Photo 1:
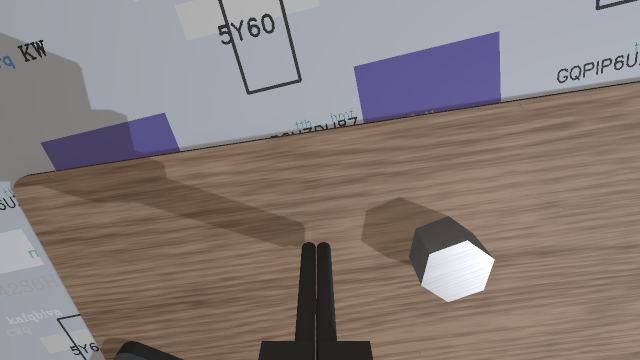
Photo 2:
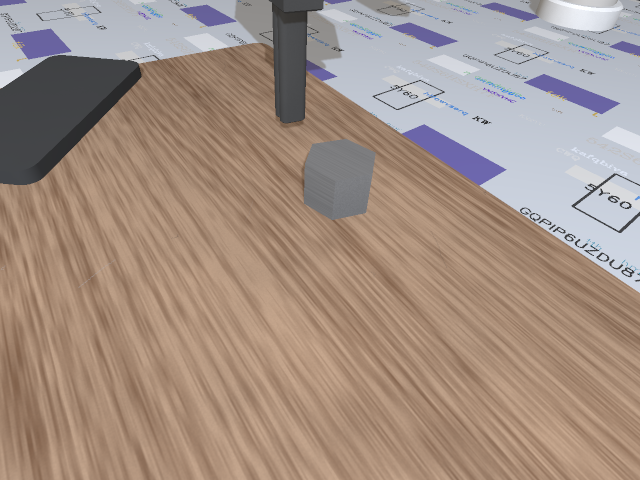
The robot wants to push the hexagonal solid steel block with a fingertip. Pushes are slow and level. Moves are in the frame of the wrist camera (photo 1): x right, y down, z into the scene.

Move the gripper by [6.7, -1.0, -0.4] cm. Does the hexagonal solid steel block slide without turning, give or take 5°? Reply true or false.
false

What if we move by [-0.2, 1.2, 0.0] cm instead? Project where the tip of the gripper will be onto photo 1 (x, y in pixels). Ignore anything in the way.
[311, 275]
